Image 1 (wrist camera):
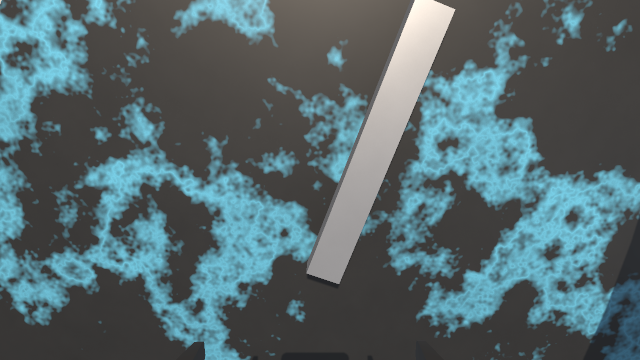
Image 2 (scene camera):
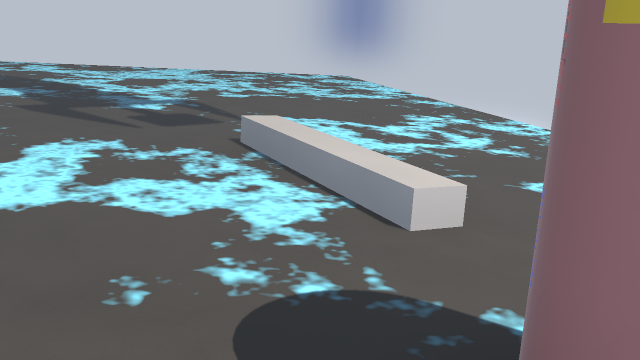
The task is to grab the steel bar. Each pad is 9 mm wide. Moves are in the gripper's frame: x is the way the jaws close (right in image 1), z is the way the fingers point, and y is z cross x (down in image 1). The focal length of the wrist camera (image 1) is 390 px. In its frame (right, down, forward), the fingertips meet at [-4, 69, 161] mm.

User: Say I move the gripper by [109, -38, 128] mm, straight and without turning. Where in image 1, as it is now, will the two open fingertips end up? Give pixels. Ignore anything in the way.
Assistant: [406, 180] and [529, 180]

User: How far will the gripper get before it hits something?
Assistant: All the way

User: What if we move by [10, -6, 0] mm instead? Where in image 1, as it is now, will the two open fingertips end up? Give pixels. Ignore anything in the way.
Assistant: [229, 336] and [442, 335]

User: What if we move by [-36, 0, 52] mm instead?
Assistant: [166, 284] and [326, 284]

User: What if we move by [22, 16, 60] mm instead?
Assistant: [276, 301] and [428, 300]

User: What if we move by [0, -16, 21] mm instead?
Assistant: [214, 288] and [406, 287]

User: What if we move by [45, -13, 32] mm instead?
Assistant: [315, 281] and [495, 280]
